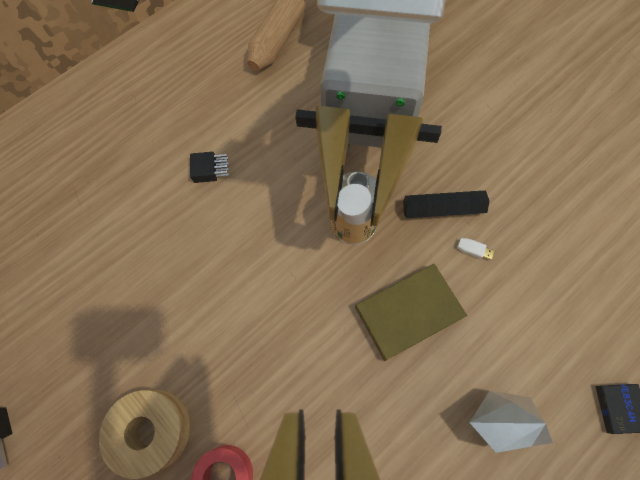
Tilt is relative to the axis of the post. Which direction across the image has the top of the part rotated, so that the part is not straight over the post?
Left
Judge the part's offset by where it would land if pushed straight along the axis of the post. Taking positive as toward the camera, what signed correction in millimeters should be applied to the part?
-24 mm
